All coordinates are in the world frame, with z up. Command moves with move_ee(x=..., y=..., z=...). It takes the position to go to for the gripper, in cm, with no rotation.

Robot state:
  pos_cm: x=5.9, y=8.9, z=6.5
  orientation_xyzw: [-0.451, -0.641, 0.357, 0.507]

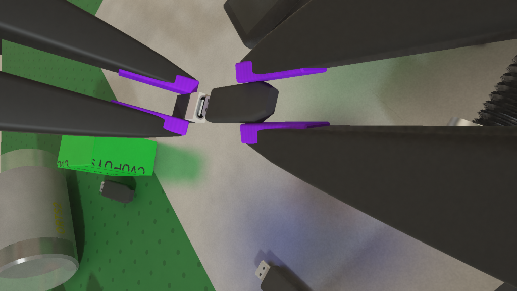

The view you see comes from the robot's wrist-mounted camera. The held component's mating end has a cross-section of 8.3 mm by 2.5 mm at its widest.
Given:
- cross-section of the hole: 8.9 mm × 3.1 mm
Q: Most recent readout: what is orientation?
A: [-0.451, -0.641, 0.357, 0.507]
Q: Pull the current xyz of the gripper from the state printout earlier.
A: x=5.9, y=8.9, z=6.5
